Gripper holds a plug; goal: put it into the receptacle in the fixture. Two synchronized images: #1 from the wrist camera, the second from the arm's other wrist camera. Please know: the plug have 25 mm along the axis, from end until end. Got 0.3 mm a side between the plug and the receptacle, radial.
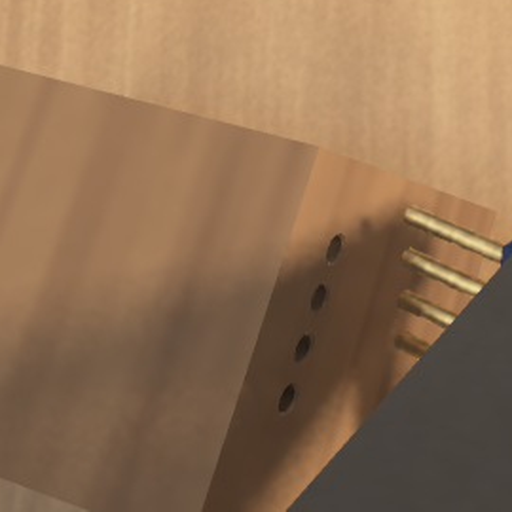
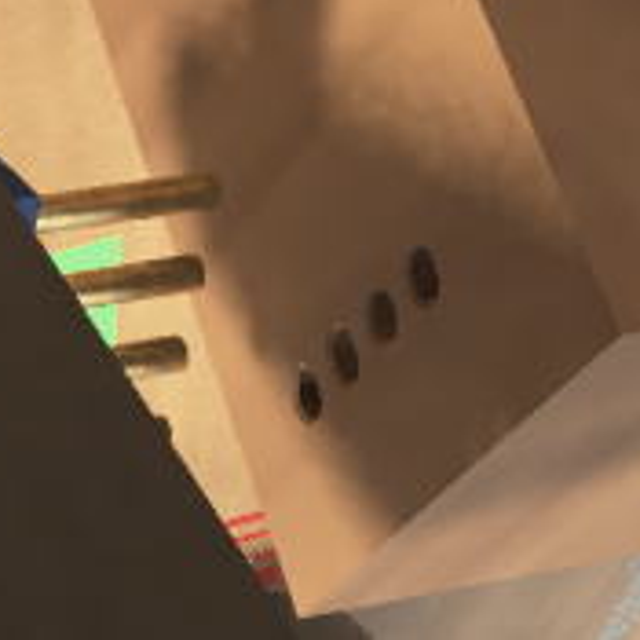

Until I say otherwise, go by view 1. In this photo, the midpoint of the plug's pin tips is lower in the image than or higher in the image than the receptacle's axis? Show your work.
Tip at (405, 277), receptacle at (312, 323)
Gap along the axis ≈ 4.0 mm
Pushed straight in, it lands at (357, 264)
Its miss has a component of 69.6 px toward the top of the picture
Scale that way ≈ 14.57 px/mm
Offset = 69.6 / 14.57 = 4.8 mm
Answer: Higher

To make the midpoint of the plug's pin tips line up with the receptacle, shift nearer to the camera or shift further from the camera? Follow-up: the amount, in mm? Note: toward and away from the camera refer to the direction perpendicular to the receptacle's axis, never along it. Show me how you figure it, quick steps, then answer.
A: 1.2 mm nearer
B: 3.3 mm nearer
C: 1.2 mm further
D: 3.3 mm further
View 1: tip at (405, 277), receptacle at (312, 323)
View 2: tip at (186, 312), receptacle at (360, 337)
Let g be the gap along the axis, d the offset away from view 1's camera, and s the offset downward in view 1
s ≈ -4.8 mm
In view 1 it looks 5.1 mm out along the axis: 0.87 g + 0.49 d + 0.01 s = 5.1
In view 2 it looks -1.8 mm across the axis (down is positive): -0.96 d - 0.28 s = -1.8
Solving: g = 4.1 mm, d = 3.3 mm
Answer: B

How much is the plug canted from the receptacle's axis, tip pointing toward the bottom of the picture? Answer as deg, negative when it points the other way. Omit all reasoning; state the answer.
-7

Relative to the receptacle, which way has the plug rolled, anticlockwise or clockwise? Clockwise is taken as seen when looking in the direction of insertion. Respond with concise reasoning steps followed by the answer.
Across its tip, its midline runs from (399, 346) to (410, 206)
Matched to the receptacle, that would run from (371, 355) to (437, 201)
So it's rolled about 33° anticlockwise
Answer: Anticlockwise

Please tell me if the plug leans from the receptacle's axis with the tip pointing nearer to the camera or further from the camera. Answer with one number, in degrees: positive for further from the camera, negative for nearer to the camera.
+3

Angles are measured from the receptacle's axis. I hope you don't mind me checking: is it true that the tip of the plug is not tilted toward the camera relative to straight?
Yes

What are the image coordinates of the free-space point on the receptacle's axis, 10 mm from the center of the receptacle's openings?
(438, 361)

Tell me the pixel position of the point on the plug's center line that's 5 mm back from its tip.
(461, 303)

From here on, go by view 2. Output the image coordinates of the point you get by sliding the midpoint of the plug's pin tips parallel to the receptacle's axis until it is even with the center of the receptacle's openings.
(280, 299)

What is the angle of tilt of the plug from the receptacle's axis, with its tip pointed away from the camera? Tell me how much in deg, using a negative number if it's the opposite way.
+8

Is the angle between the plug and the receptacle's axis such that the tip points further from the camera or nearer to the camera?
Further

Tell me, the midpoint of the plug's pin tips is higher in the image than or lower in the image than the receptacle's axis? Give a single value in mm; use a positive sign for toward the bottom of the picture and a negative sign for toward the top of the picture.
-1.8
